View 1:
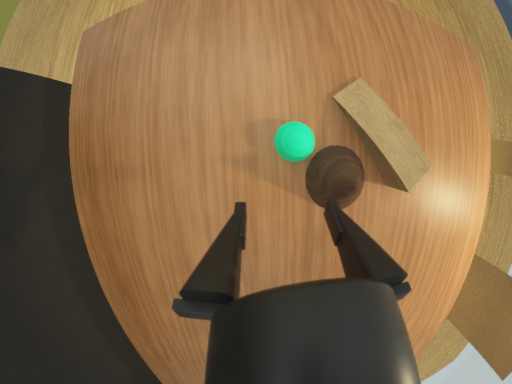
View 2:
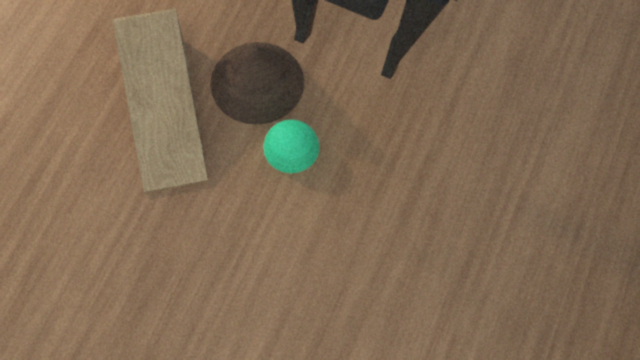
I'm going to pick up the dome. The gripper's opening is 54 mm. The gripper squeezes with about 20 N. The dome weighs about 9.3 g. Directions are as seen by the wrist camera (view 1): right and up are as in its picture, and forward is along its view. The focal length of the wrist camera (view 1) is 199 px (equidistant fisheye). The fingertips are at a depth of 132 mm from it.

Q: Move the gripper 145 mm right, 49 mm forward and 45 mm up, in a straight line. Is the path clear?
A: No.

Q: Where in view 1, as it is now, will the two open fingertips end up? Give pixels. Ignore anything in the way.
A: (384, 161) and (417, 163)
